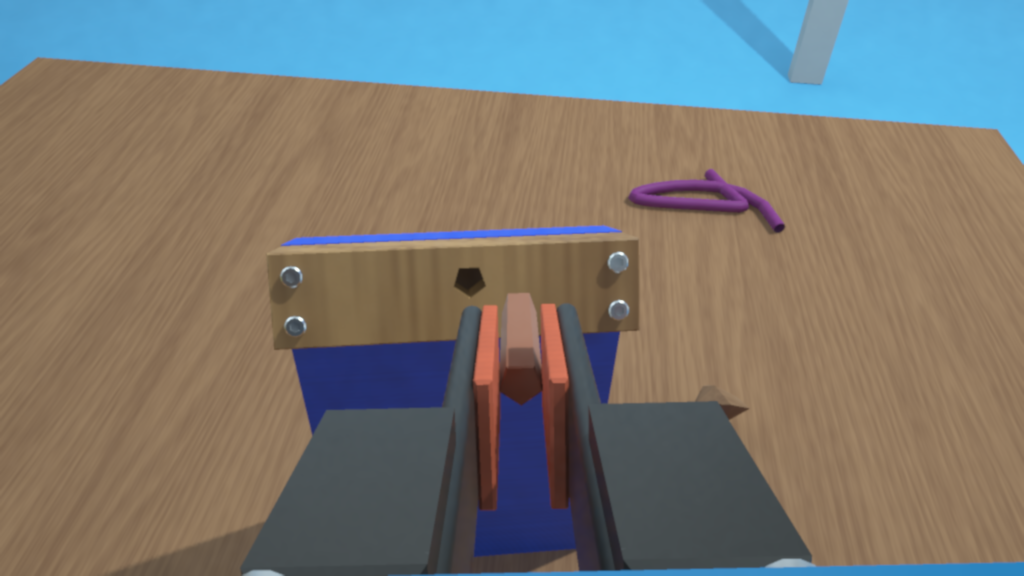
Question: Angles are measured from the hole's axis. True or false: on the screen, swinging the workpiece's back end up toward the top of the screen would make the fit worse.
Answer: False

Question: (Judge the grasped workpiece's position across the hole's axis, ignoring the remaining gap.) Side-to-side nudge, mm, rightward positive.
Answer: -10.1 mm

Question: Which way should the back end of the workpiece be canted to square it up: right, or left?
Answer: It should be canted right.

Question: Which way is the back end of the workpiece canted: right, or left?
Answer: It's canted left.

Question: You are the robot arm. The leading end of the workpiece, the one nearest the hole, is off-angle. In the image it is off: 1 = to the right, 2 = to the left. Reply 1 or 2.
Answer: 1

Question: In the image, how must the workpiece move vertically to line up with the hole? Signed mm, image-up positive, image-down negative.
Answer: +3.7 mm

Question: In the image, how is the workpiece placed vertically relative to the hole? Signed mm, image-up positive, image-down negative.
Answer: -3.7 mm
